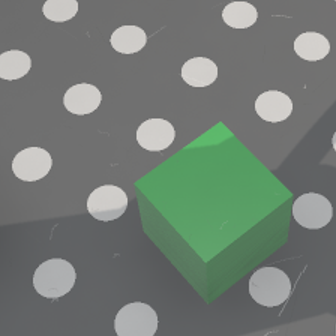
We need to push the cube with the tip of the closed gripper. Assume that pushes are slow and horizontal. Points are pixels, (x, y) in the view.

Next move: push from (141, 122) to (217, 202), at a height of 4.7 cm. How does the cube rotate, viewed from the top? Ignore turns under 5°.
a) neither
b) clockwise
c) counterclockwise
a
